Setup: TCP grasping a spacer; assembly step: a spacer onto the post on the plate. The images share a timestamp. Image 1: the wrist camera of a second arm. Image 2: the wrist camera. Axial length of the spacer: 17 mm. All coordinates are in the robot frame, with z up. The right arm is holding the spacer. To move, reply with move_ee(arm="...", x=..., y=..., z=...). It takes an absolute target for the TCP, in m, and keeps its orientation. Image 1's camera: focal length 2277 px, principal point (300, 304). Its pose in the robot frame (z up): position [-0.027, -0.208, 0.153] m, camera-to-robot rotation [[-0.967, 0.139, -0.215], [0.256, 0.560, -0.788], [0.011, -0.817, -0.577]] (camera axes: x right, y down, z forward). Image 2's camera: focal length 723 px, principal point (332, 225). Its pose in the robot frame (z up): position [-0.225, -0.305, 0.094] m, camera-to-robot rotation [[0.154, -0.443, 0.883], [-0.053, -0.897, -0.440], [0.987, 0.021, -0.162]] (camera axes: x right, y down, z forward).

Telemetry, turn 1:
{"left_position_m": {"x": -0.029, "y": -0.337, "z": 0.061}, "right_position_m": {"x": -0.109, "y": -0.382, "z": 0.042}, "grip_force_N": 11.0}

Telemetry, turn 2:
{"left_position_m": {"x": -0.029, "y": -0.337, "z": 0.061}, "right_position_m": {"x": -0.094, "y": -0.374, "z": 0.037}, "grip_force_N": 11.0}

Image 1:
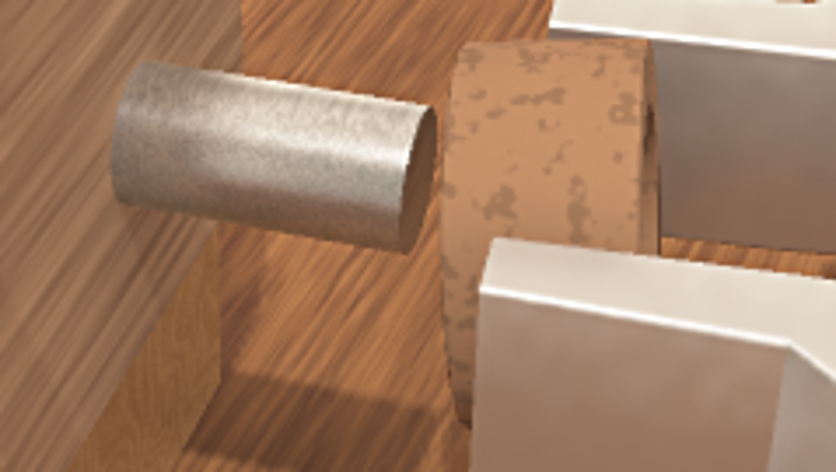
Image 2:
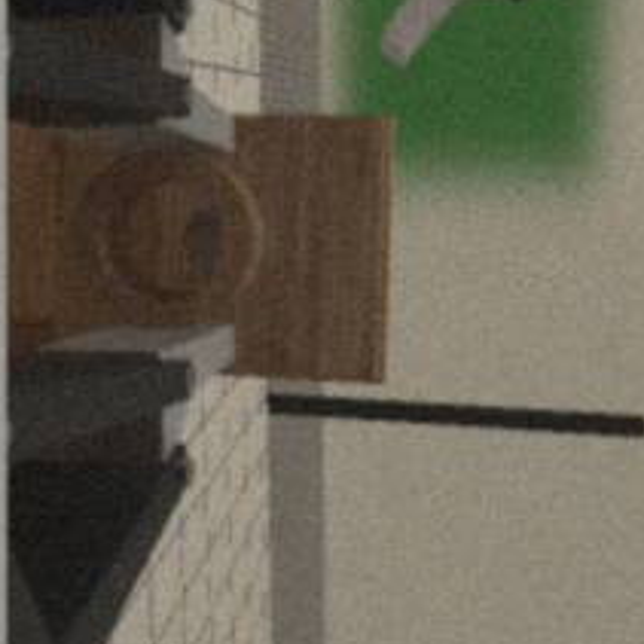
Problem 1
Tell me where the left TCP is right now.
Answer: {"x": -0.029, "y": -0.337, "z": 0.061}
